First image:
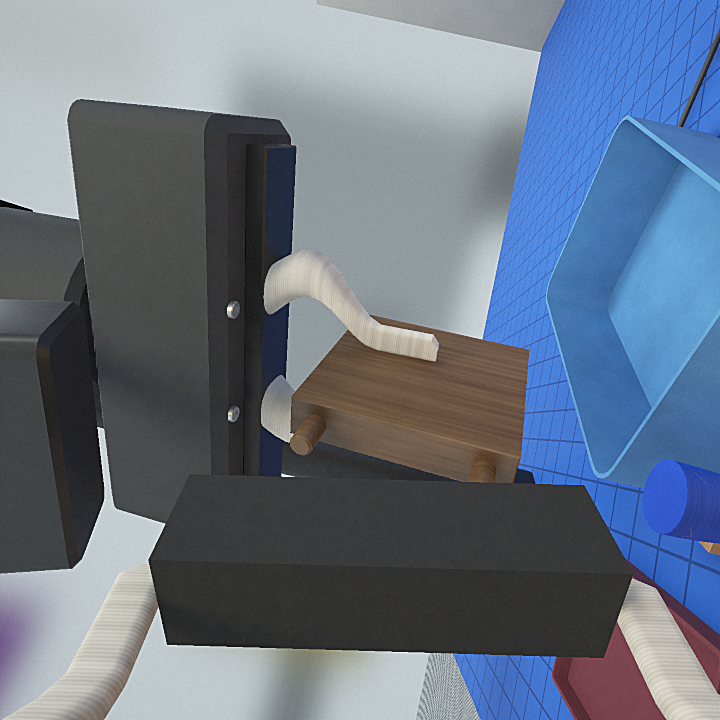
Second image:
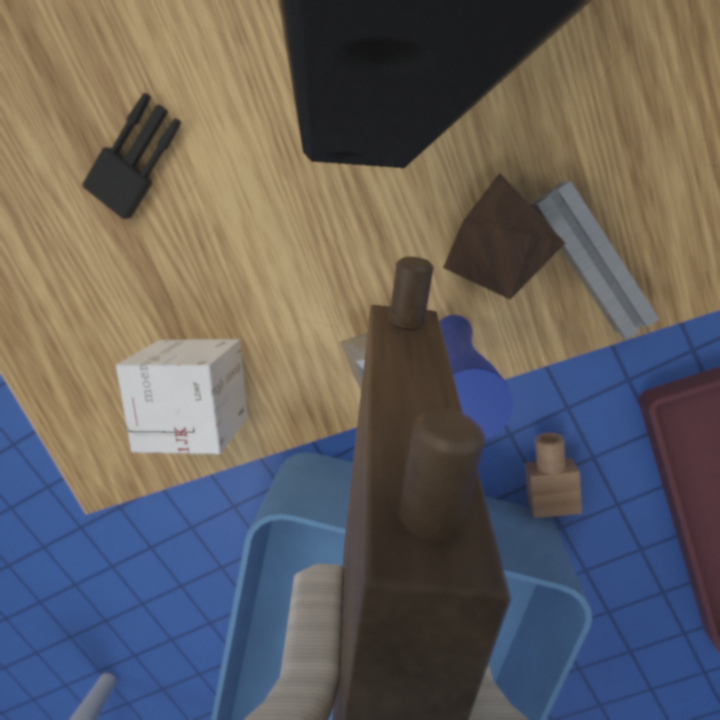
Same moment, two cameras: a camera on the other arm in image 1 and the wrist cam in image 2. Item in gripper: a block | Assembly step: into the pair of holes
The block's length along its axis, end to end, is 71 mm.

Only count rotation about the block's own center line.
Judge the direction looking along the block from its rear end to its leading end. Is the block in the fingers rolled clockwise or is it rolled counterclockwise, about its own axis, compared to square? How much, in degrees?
1° counterclockwise

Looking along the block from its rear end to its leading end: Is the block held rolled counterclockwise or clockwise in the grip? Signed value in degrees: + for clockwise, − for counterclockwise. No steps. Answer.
-1

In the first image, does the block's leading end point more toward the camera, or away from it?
Toward

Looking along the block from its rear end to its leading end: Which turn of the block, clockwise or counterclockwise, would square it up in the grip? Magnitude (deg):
1° clockwise

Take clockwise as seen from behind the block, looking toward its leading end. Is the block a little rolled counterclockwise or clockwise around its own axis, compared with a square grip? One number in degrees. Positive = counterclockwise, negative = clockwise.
1
